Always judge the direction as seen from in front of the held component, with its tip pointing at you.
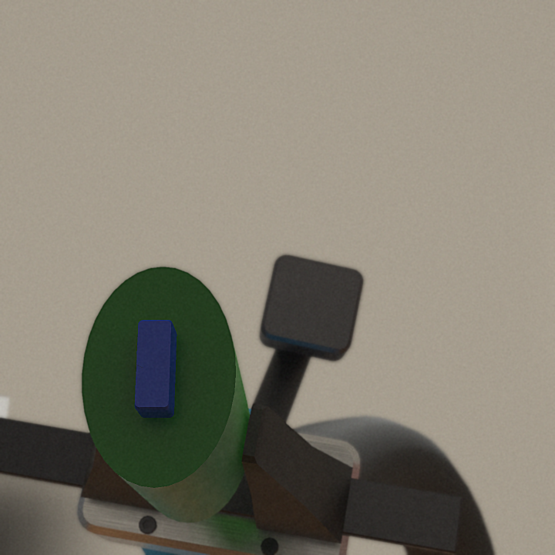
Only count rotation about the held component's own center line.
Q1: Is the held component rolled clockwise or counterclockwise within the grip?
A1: counterclockwise
